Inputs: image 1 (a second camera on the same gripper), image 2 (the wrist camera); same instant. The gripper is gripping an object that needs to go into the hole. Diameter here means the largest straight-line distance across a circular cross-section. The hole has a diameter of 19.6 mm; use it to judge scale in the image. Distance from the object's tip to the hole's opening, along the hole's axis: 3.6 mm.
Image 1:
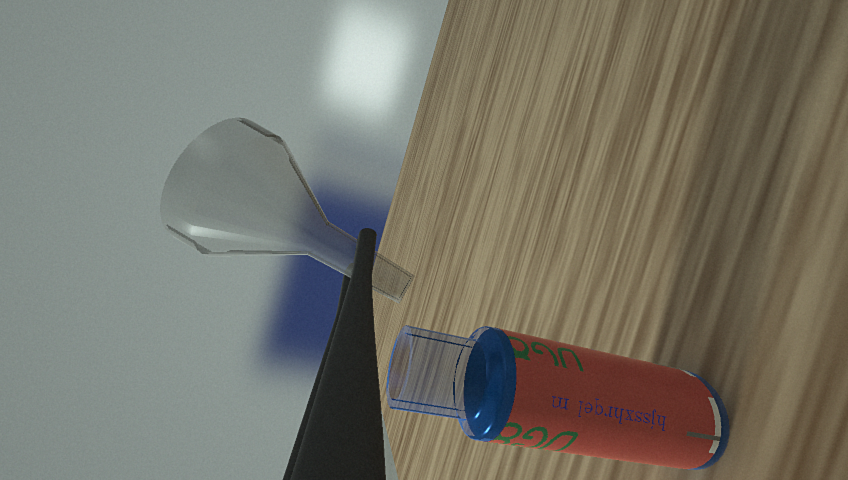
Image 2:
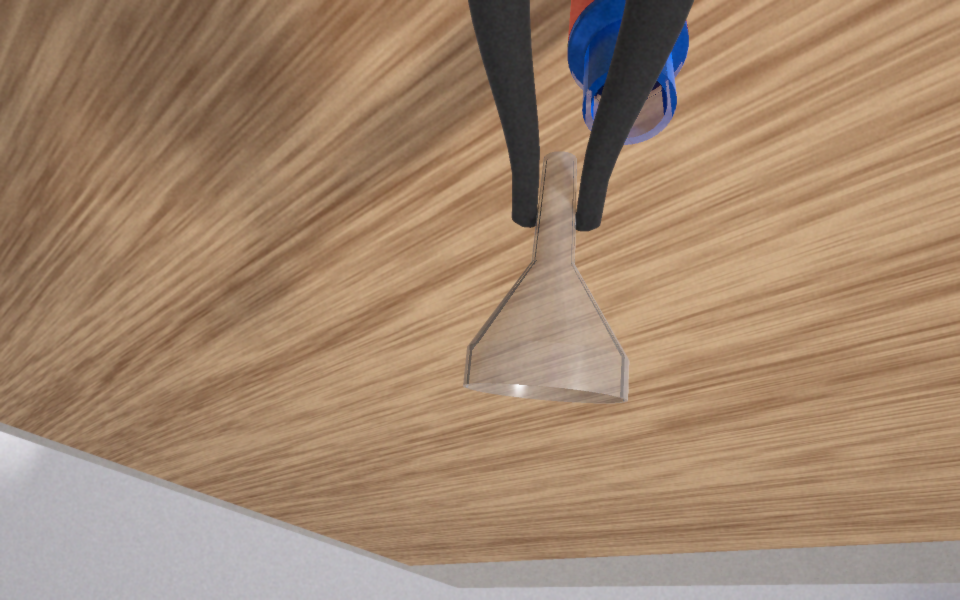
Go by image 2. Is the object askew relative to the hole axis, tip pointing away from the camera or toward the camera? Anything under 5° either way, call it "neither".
toward

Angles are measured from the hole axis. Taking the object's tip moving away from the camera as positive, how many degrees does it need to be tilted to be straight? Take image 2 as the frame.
22.6°

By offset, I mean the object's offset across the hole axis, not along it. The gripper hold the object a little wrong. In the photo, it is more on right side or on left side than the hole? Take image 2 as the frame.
Left side

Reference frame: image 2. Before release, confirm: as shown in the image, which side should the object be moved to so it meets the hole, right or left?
Right

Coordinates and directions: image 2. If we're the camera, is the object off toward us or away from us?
away from us

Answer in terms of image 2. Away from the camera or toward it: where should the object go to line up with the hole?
Toward it

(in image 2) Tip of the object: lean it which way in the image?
Left

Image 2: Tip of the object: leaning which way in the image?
Right

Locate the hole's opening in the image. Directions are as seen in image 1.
(398, 365)

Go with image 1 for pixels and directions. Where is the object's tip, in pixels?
(407, 289)

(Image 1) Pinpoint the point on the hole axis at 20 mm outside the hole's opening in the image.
(332, 353)

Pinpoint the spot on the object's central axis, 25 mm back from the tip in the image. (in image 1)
(335, 248)

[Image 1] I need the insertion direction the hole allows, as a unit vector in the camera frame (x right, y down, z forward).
[0.93, 0.26, 0.26]

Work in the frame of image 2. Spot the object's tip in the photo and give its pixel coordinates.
(560, 159)

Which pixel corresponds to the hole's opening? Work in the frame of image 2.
(628, 107)

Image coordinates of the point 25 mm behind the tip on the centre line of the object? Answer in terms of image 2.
(554, 242)

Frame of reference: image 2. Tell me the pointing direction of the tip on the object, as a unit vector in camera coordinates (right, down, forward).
[0.10, -0.97, 0.24]

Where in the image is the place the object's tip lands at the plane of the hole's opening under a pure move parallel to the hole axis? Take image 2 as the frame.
(560, 151)

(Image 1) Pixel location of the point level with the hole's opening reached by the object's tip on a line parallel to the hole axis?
(418, 292)

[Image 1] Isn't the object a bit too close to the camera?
Yes
